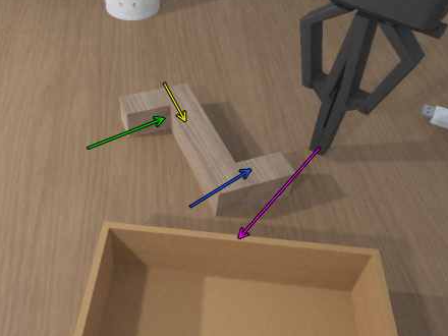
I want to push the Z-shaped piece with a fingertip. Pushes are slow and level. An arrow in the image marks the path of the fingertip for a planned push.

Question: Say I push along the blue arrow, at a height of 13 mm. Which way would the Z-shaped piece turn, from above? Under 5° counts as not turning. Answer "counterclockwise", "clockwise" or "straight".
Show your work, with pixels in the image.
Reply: The push goes from (190, 206) to (249, 170).
In the image, it goes mostly right.
The center of mass is at (200, 144).
The push's line passes below the center of mass.
Pushing right, below the center of mass, turns it counterclockwise.
Answer: counterclockwise
